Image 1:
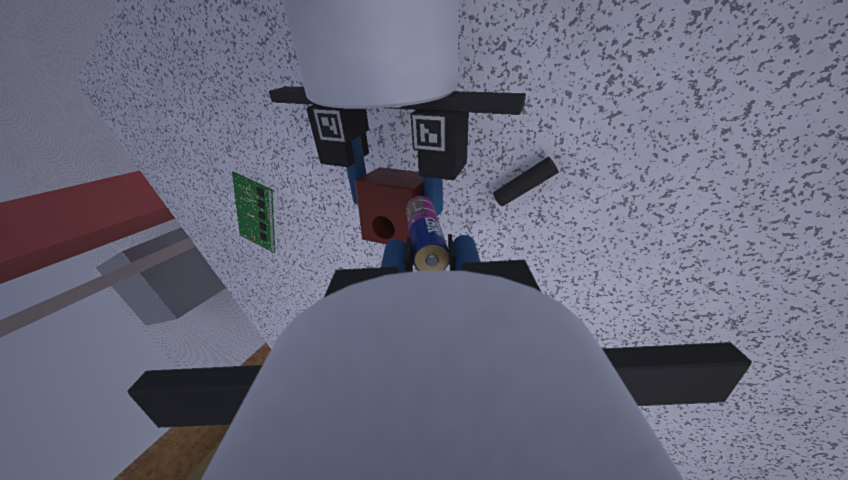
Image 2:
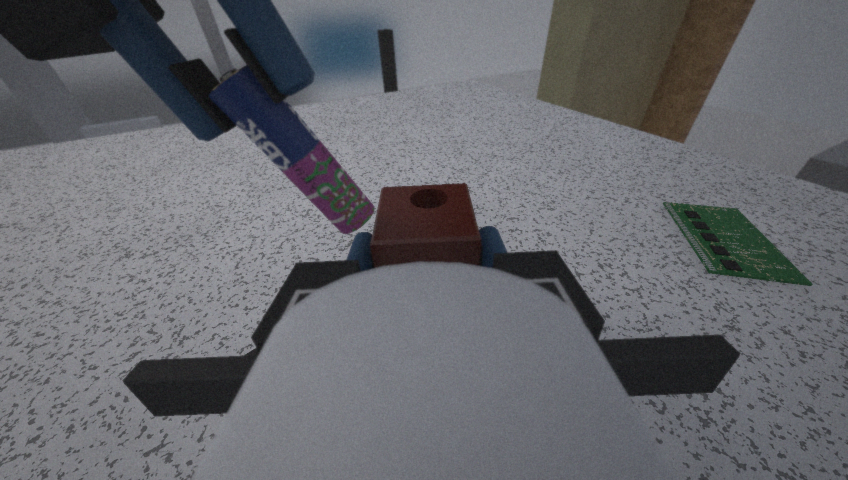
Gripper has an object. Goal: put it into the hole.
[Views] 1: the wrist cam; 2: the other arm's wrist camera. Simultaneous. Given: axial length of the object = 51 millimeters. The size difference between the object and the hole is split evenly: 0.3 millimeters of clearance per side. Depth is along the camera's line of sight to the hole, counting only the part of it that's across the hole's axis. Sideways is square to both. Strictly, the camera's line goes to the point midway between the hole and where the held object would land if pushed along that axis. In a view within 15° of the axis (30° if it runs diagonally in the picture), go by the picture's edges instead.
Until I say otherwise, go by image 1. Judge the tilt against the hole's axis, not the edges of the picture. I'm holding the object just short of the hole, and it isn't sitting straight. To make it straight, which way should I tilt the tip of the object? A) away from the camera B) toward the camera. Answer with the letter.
B

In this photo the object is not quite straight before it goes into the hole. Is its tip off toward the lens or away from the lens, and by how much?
Away from the lens, 20°
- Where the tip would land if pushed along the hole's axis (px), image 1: (422, 206)
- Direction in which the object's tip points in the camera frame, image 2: [0.50, 0.66, 0.56]
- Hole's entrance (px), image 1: (383, 227)
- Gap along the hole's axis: 3.1 mm
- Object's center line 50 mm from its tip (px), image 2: (231, 78)
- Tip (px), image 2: (358, 219)
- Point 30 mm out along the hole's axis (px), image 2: (424, 118)
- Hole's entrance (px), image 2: (428, 198)
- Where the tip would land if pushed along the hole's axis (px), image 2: (359, 226)

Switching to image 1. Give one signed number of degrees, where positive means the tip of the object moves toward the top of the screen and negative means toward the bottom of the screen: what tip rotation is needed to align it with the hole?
-19

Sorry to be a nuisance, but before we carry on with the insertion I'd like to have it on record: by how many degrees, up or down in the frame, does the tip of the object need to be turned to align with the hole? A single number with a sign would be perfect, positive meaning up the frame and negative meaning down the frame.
-19°
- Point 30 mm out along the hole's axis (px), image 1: (354, 253)
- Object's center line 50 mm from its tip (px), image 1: (431, 259)

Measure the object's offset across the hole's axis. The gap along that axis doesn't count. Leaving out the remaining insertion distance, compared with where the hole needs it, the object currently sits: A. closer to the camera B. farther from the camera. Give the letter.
A
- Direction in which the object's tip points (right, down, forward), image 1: [-0.11, -0.47, 0.87]
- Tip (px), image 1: (419, 208)
